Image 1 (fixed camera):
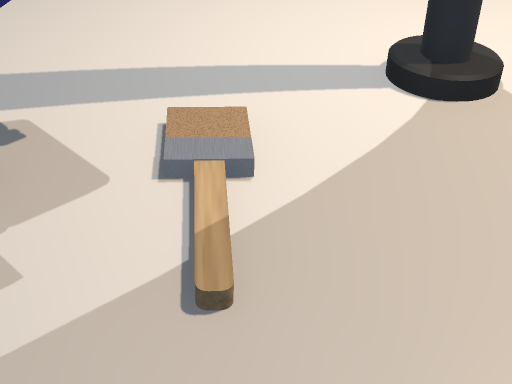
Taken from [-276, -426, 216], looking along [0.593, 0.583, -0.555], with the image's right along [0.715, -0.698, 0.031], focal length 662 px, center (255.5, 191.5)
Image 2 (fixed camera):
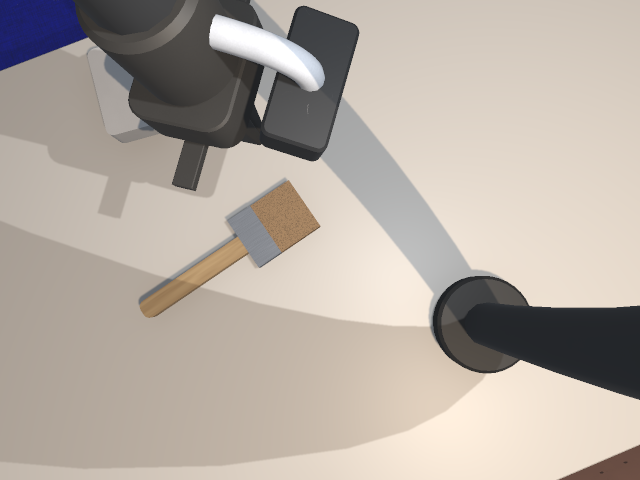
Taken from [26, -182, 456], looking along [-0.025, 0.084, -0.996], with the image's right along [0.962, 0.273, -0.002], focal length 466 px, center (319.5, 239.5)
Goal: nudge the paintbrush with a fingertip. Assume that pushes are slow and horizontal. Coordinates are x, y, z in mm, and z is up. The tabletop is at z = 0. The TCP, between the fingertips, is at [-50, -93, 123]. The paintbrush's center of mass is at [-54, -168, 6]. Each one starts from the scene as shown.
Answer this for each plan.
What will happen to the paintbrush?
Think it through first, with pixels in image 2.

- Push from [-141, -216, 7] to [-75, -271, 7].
Center of mass: [244, 244]
Path: [144, 267] to [192, 342]
Looking along the push, its line passes 92 mm right of the center of mass.
Pushing on the right turns it counterclockwise.
Answer: It slides, and turns counterclockwise by about 30° (seen from above).

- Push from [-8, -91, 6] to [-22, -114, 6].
Center of mass: [244, 244]
Path: [312, 181] to [292, 200]
The line of the push goes through the center of mass.
That leaves almost no lever to turn it.
Answer: It slides along with almost no turn.

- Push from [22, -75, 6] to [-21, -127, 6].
Center of mass: [244, 244]
Path: [346, 175] to [289, 213]
The line of the push goes through the center of mass.
That leaves almost no lever to turn it.
Answer: It slides along with almost no turn.
